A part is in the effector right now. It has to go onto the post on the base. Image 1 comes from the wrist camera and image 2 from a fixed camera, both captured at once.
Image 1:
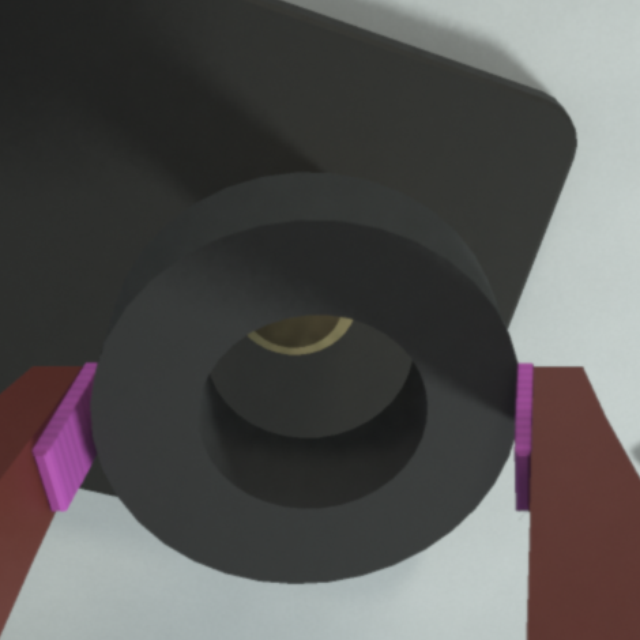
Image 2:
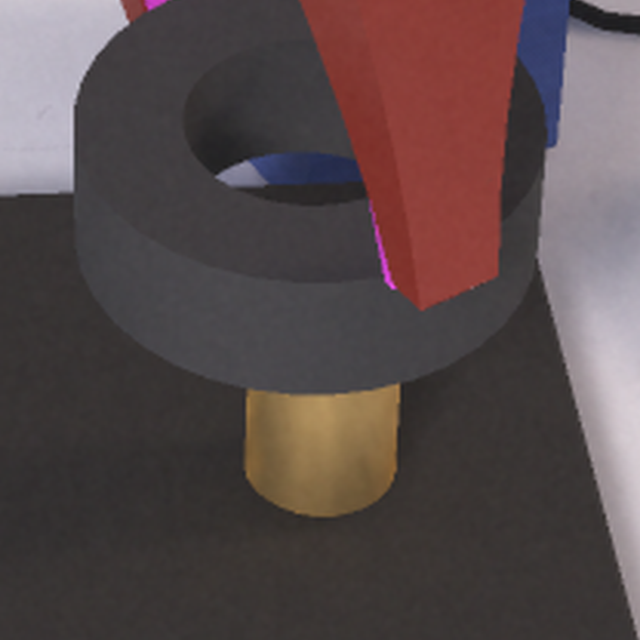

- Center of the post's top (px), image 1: [292, 303]
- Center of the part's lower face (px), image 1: [312, 351]
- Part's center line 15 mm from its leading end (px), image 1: [315, 408]
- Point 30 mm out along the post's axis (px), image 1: [273, 406]
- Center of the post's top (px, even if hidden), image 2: [330, 252]
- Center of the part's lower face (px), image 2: [305, 233]
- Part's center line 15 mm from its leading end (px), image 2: [308, 132]
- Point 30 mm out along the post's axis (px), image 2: [341, 33]
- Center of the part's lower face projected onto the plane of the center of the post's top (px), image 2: [303, 275]
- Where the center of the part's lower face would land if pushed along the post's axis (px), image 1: [314, 333]
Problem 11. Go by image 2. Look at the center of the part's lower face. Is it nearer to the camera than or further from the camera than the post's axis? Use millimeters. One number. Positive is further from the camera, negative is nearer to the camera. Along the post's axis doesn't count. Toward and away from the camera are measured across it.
-5
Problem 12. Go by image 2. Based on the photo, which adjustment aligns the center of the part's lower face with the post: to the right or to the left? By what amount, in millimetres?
Right, 3 mm
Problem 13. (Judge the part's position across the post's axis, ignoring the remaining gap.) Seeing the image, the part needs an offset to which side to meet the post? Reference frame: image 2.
The right
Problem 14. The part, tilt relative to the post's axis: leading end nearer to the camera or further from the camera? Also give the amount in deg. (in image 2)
Further, 5 deg
